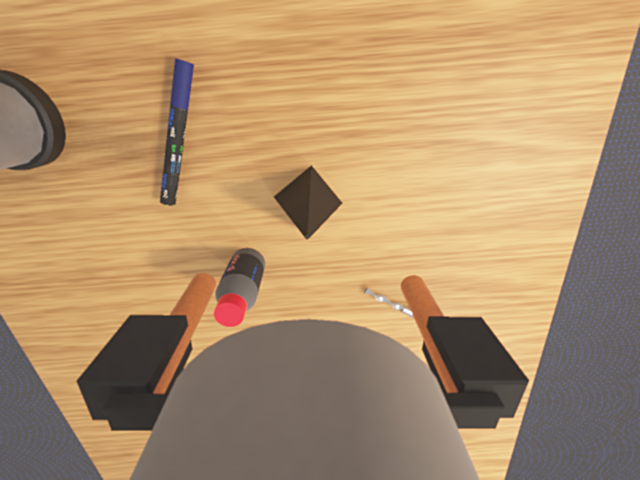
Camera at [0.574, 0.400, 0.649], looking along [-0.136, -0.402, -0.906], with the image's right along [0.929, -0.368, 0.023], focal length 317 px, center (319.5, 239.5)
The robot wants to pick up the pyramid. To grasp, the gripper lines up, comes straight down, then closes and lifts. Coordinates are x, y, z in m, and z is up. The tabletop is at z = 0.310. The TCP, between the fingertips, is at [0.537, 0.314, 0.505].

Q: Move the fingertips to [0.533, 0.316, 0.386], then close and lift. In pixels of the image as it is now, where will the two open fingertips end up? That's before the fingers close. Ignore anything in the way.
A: [248, 207] and [361, 209]

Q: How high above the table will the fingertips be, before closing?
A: 0.076 m

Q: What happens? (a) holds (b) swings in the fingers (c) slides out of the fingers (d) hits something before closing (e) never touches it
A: e
